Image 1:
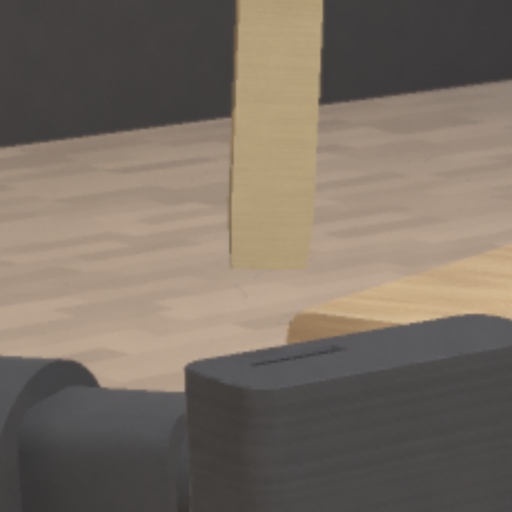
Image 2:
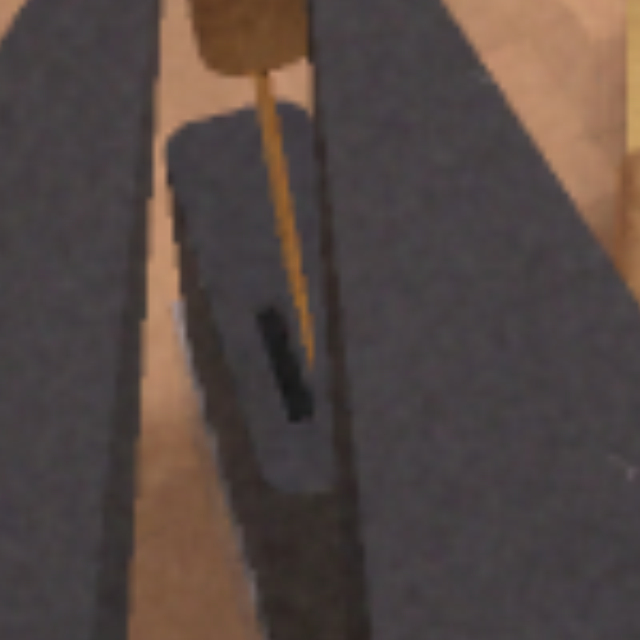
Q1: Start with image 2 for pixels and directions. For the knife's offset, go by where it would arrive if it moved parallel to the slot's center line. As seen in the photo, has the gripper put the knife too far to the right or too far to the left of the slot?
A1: It has put it too far to the right.
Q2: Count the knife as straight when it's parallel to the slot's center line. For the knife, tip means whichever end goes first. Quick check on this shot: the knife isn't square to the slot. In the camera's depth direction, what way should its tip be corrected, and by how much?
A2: Away from the camera, 6°
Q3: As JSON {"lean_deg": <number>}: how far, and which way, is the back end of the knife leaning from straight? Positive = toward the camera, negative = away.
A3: {"lean_deg": -6}
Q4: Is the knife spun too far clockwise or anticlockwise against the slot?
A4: clockwise
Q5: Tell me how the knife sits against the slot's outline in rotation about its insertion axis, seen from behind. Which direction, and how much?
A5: Clockwise, 5 degrees
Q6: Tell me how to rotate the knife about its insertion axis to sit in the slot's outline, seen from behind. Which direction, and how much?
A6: Counterclockwise, 5 degrees
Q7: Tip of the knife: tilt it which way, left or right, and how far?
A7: 4° to the left
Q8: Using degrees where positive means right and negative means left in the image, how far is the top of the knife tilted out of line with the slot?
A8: -4°
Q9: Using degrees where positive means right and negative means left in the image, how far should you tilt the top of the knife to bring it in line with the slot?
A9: 4°
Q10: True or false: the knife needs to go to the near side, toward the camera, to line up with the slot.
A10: False
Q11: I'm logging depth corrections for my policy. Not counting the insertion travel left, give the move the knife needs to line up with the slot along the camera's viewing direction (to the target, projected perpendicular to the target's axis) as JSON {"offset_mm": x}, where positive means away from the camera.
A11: {"offset_mm": 4.5}
